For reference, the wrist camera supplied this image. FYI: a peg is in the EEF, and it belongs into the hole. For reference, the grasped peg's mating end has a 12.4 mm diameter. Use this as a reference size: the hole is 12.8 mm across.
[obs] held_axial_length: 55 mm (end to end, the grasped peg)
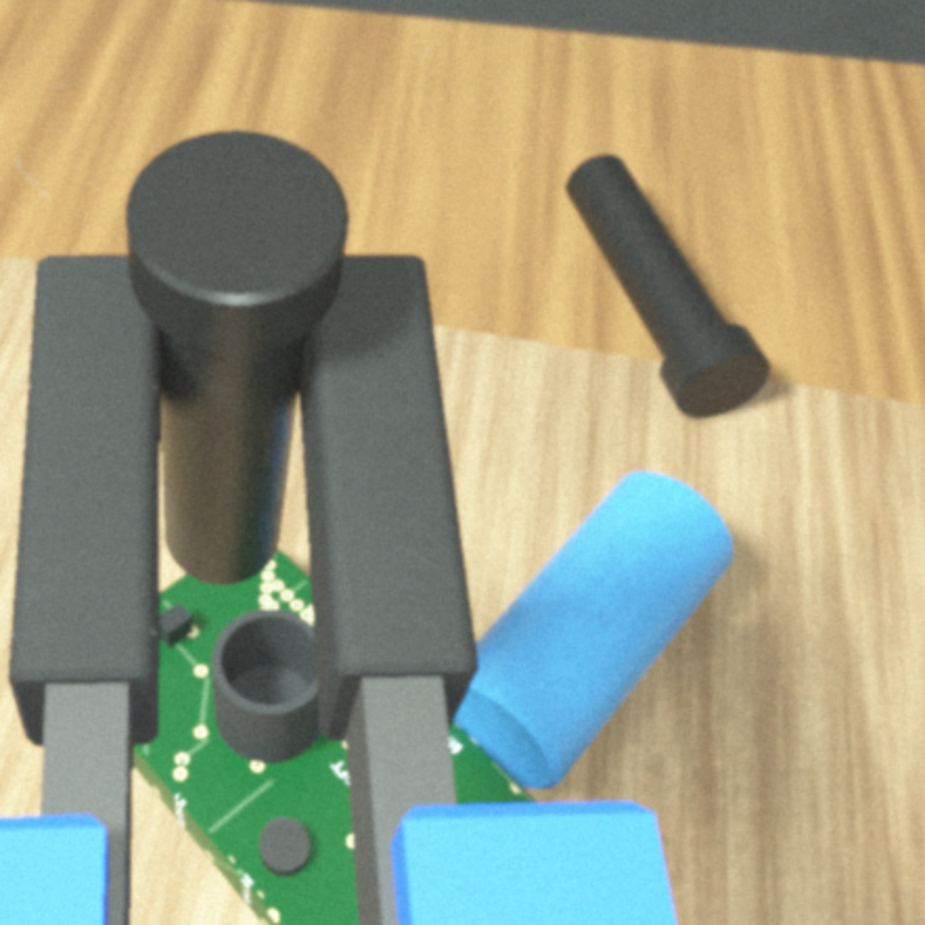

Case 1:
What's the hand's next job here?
Tilt the peg's top 2° left and 8° farther from the camera, pivoting on its tip. Move the peg 5 mm right and 6 mm farther from the camera. Then slide it straight in.

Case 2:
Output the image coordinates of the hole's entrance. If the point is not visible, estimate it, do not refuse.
[269, 659]

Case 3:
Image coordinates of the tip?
[222, 536]

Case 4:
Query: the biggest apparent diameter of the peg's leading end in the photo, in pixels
90

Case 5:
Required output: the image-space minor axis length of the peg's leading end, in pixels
81

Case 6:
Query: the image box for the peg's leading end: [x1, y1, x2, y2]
[177, 496, 266, 577]

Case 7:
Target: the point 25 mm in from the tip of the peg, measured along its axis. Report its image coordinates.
[227, 417]

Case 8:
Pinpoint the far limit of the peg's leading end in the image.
[222, 496]

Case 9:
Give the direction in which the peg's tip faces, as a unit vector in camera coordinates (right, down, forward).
[-0.04, 0.57, 0.82]

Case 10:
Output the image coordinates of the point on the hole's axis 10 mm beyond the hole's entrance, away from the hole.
[270, 619]

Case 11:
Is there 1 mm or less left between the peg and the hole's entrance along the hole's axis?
No

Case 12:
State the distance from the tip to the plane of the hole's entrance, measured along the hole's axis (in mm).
37

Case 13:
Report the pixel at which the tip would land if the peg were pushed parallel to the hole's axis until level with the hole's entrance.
[228, 701]

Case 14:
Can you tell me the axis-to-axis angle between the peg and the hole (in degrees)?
9
